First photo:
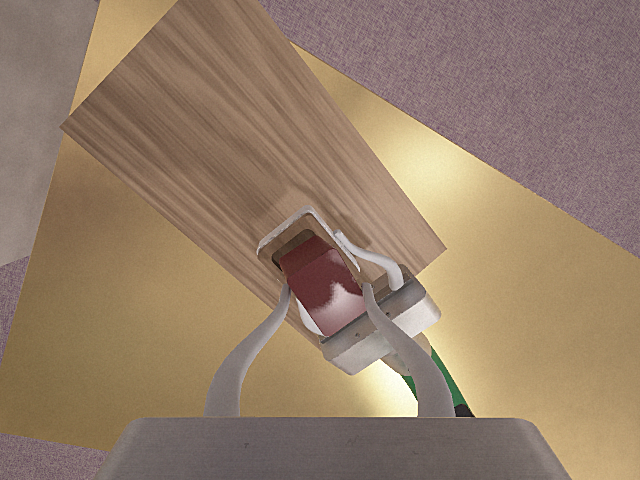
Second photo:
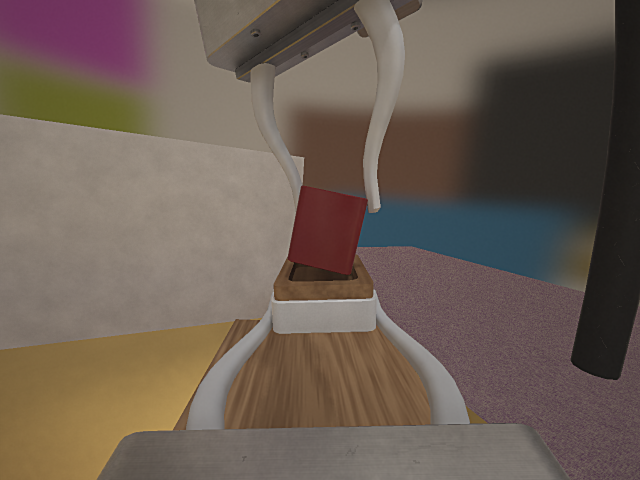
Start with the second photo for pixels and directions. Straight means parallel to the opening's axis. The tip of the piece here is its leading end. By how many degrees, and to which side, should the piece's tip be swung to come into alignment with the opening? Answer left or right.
13.2 degrees, right
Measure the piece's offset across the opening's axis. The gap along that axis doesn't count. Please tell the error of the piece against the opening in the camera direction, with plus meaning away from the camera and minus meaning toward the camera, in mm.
-3.1 mm
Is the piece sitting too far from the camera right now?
No
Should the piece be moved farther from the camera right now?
Yes
